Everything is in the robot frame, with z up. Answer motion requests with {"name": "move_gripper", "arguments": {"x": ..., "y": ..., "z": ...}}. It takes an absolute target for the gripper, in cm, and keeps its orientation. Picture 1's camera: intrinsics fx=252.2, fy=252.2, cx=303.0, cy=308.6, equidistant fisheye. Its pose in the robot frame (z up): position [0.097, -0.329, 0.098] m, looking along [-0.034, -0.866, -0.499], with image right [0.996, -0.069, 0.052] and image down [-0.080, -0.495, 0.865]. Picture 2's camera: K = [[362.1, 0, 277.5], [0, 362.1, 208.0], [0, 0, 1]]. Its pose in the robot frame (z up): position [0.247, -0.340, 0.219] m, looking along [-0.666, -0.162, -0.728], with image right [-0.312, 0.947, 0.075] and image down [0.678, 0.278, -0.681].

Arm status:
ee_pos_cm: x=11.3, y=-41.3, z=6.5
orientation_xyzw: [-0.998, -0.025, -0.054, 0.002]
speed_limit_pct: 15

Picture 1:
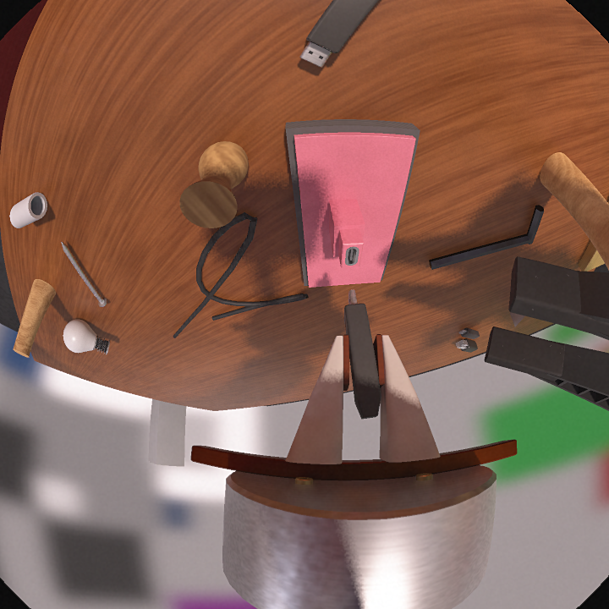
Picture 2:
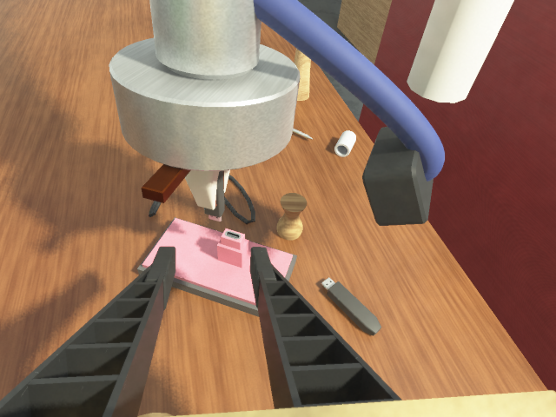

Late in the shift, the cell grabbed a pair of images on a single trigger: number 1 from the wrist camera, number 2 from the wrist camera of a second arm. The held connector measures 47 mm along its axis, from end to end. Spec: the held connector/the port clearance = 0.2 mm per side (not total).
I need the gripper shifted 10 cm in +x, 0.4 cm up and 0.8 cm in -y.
{"name": "move_gripper", "arguments": {"x": 21.3, "y": -42.1, "z": 6.9}}
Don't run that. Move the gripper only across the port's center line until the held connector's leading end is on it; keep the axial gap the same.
{"name": "move_gripper", "arguments": {"x": 11.4, "y": -40.1, "z": 6.5}}
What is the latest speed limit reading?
15%
